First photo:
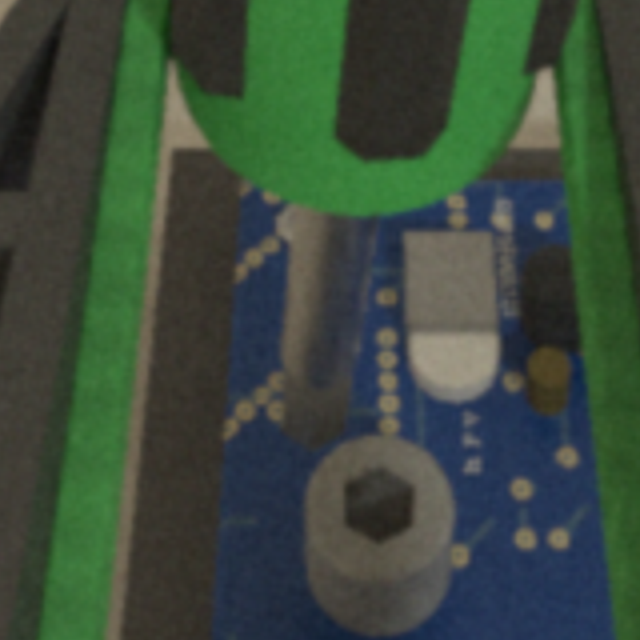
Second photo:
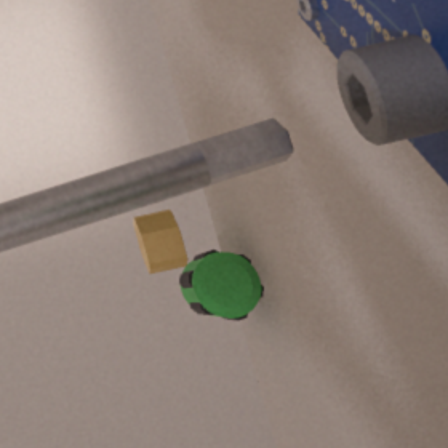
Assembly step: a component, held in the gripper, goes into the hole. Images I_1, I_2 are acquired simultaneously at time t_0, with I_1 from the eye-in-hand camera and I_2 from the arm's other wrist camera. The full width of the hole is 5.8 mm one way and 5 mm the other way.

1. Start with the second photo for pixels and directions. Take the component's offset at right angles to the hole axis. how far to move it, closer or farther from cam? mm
closer, 4 mm
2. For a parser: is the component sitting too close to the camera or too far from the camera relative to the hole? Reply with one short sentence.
It is too far from the camera.
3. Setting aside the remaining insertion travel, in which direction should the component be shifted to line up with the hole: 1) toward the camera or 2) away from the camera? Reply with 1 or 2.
1
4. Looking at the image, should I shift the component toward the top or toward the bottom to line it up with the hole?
Shift it toward the top of the image.
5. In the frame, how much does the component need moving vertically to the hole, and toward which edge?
2 mm, toward the top edge
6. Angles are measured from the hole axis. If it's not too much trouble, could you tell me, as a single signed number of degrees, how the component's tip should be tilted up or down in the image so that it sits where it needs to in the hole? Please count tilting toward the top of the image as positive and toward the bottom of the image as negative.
-4°
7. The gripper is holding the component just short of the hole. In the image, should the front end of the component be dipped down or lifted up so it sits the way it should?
down
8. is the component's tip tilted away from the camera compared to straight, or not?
yes
